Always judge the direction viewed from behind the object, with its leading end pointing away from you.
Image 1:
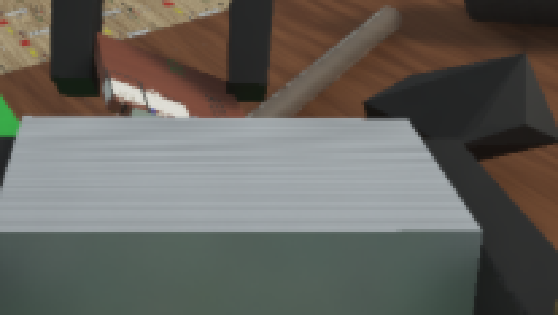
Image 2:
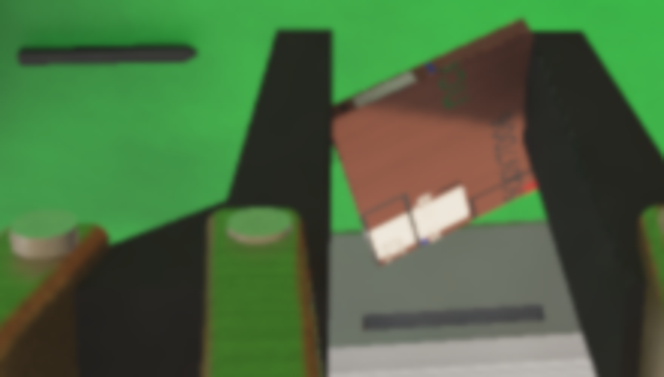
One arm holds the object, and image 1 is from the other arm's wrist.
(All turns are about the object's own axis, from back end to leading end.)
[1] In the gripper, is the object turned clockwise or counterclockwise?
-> counterclockwise
